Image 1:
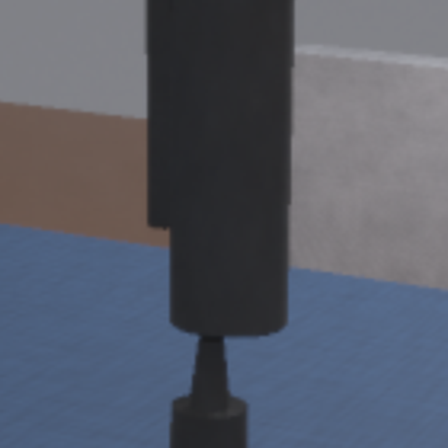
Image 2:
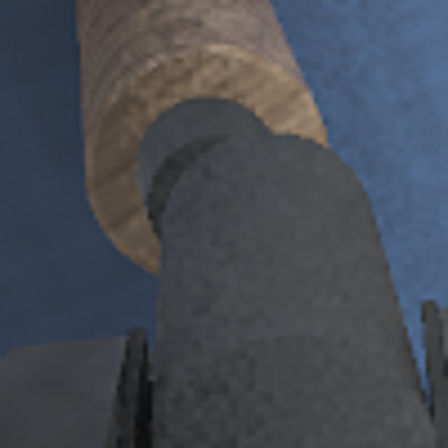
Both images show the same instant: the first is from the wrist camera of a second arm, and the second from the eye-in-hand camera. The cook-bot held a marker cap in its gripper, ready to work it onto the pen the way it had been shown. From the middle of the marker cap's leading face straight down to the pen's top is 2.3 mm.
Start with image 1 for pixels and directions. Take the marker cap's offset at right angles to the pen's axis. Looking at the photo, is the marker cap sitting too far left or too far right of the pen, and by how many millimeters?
Too far right, 2.0 mm

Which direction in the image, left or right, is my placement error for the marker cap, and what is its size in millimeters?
Right, 2.0 mm

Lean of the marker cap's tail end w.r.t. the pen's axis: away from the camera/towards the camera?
Away

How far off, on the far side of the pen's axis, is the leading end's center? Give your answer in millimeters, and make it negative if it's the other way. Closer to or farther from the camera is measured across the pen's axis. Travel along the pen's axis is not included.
-1.9

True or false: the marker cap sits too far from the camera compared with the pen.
False
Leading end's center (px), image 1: (229, 324)
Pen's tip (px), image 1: (211, 338)
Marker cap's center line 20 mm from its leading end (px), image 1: (230, 143)
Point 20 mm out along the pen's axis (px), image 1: (214, 162)
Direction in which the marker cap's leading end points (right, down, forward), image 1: [-0.04, 0.94, 0.34]
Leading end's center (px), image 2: (268, 235)
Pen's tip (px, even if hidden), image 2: (222, 230)
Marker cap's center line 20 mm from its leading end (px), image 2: (277, 308)
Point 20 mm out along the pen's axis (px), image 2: (240, 308)
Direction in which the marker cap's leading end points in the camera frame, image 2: [-0.08, -0.16, 0.98]
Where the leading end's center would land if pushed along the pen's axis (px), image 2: (266, 227)
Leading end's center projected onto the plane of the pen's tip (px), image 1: (228, 344)

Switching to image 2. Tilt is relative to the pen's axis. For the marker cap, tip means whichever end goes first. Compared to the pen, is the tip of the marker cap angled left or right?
Right.

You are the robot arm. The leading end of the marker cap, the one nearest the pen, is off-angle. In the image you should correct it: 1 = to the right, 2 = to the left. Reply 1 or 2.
2
